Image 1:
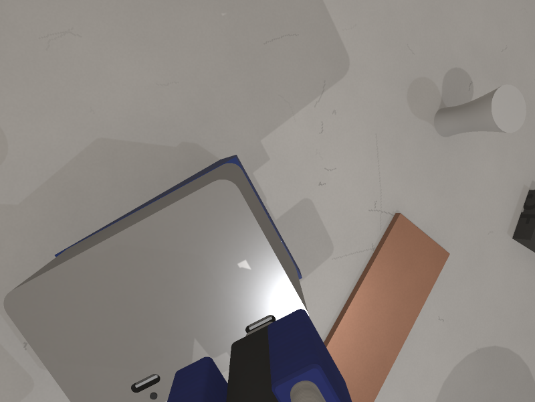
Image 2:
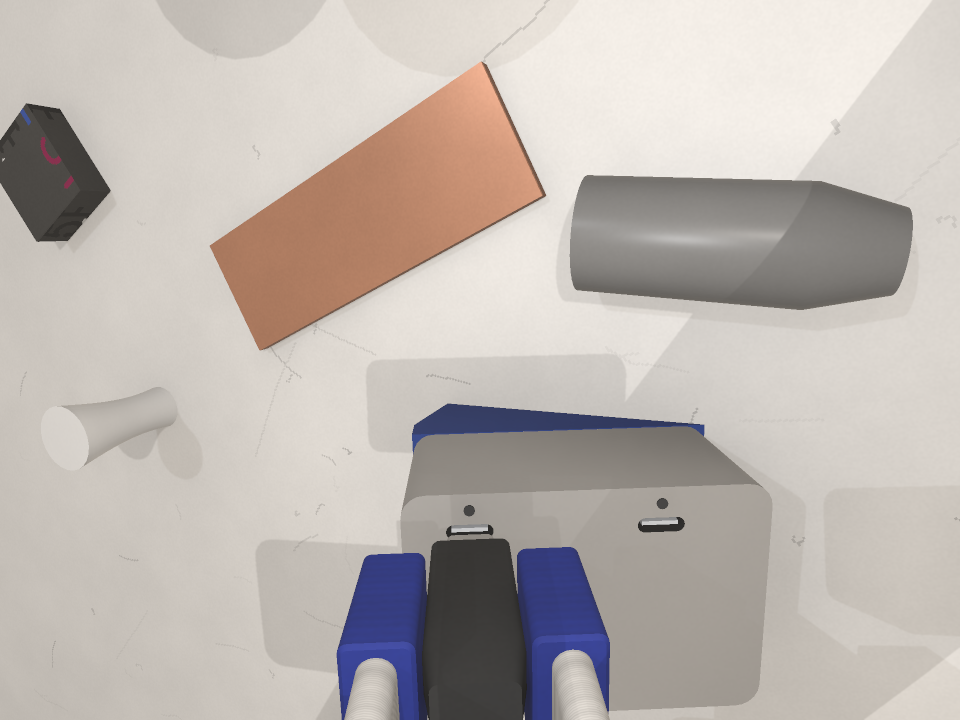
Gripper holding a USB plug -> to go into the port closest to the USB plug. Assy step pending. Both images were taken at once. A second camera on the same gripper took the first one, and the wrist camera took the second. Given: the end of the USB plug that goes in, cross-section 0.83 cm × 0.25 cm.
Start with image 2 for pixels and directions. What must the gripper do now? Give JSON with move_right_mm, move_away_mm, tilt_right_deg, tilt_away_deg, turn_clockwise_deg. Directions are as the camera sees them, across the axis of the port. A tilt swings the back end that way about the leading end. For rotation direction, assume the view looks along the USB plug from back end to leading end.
{"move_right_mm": 0.0, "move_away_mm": 0.0, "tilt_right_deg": 0, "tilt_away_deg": 0, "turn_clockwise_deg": 0}
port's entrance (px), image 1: (260, 324)
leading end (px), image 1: (260, 331)
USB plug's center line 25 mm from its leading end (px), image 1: (262, 392)
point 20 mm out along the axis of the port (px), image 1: (262, 368)
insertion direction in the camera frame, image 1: [-0.03, -0.20, 0.98]
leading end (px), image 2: (470, 540)
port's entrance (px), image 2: (469, 531)
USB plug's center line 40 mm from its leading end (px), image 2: (475, 709)
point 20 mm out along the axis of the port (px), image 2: (471, 594)
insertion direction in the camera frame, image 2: [-0.03, -0.20, 0.98]
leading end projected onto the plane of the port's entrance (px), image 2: (470, 531)
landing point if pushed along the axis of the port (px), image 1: (260, 324)
